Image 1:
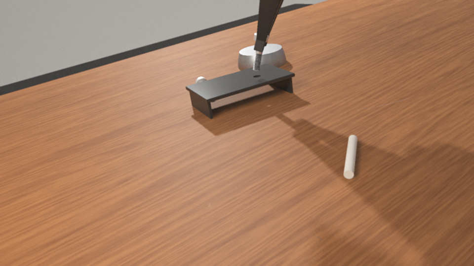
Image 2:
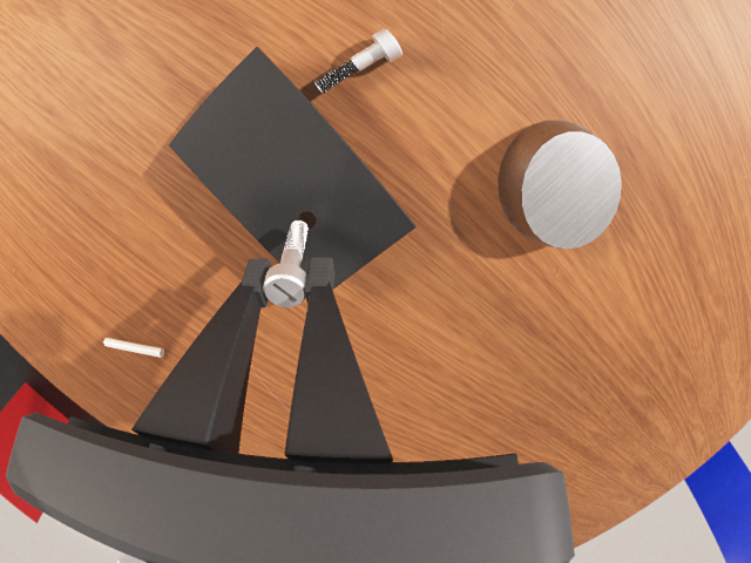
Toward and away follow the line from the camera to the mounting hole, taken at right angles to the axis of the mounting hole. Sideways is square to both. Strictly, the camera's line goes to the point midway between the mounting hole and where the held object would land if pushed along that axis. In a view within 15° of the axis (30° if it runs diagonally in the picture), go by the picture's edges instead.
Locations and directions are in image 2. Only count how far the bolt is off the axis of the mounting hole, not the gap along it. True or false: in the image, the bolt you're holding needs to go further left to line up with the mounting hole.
False
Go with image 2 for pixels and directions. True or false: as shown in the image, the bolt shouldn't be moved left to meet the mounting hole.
True
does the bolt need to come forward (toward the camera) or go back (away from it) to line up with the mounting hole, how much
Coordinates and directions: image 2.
forward, 1.9 mm
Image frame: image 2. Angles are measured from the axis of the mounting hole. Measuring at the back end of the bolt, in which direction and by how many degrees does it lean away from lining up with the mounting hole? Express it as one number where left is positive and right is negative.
-10°
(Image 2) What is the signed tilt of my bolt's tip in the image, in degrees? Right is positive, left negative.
-10°
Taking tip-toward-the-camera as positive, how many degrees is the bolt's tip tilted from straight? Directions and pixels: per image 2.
11 degrees
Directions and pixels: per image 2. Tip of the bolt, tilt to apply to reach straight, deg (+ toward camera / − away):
-11°
